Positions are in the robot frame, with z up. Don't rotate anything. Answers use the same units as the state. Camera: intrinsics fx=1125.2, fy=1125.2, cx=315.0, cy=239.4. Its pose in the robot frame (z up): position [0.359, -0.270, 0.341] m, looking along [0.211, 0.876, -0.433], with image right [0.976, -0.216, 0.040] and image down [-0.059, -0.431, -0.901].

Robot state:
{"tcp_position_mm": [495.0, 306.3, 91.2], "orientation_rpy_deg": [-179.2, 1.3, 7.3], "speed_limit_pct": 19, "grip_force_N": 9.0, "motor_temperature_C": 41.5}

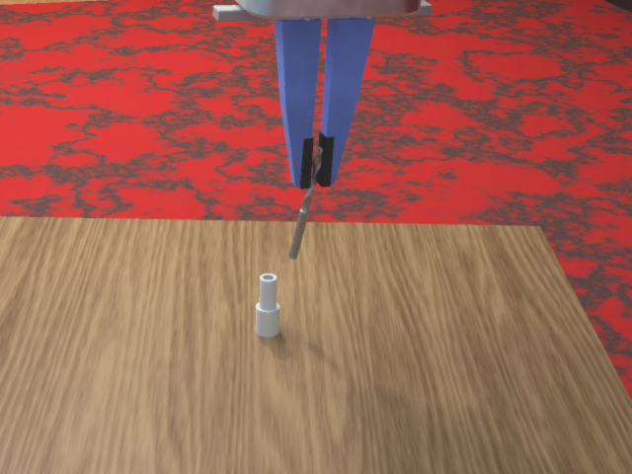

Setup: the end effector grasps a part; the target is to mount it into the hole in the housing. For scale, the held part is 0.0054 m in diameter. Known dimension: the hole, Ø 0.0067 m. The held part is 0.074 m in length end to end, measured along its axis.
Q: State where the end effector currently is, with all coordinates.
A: [495.0, 306.3, 91.2]
